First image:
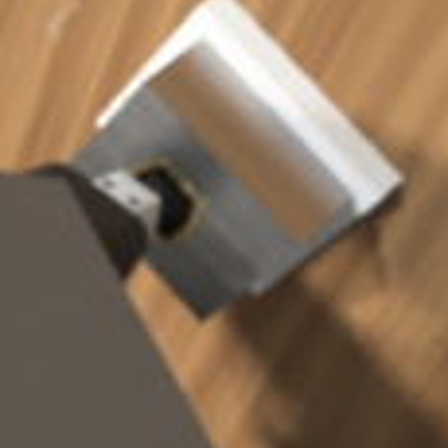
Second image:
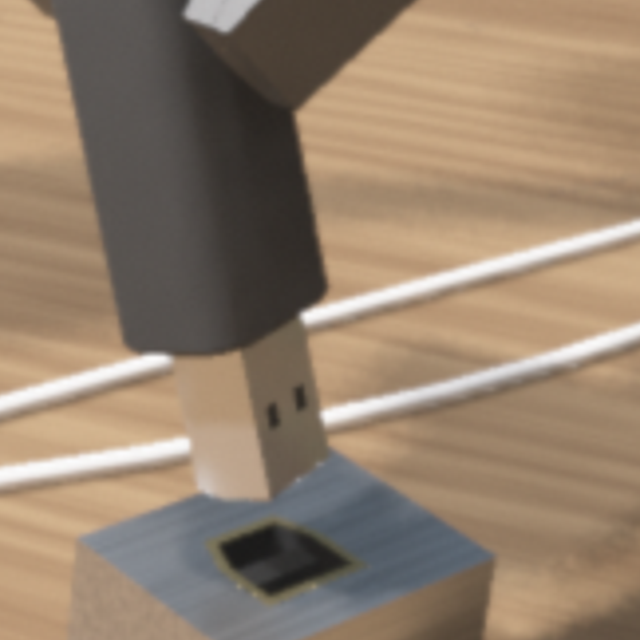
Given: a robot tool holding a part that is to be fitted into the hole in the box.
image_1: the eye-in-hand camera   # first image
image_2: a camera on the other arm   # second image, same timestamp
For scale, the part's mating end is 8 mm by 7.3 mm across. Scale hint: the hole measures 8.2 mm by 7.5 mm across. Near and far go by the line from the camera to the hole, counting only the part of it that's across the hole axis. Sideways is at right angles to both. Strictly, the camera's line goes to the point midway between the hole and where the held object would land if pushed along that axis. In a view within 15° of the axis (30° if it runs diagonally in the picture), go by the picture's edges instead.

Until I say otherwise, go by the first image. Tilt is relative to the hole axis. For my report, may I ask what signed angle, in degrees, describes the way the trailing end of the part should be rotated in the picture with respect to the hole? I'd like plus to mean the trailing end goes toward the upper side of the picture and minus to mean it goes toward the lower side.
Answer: -6°
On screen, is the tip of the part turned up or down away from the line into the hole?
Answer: down
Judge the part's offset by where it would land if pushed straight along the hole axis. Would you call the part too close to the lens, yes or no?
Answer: Yes
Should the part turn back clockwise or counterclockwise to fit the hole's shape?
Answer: clockwise
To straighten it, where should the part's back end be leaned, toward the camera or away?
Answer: It should be leaned away from the camera.
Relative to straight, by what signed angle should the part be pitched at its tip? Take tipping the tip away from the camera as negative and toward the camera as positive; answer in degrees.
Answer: +19°
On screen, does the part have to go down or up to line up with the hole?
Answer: Down
